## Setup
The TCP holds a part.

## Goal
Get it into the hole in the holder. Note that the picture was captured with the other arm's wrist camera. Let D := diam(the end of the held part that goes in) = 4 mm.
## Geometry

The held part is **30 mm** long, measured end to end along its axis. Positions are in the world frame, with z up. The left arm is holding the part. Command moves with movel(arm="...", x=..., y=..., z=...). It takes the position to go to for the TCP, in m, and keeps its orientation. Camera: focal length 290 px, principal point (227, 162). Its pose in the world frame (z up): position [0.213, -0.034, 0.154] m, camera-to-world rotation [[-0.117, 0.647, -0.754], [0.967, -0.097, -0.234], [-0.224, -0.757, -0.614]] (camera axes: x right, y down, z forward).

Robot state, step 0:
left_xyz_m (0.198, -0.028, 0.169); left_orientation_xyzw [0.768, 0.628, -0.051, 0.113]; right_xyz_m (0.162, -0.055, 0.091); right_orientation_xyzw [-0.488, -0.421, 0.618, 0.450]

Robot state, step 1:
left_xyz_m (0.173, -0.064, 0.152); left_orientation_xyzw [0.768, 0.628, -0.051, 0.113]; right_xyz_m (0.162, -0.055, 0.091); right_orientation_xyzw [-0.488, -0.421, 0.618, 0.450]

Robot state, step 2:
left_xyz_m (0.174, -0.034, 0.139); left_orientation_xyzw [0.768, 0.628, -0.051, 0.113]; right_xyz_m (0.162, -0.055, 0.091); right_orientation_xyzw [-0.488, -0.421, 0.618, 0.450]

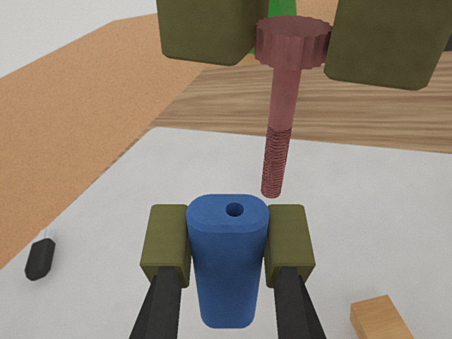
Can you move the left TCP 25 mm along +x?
movel(arm="left", x=0.199, y=-0.034, z=0.139)
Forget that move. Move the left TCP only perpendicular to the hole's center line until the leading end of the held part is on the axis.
movel(arm="left", x=0.167, y=-0.041, z=0.141)
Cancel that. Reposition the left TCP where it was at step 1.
movel(arm="left", x=0.173, y=-0.064, z=0.152)
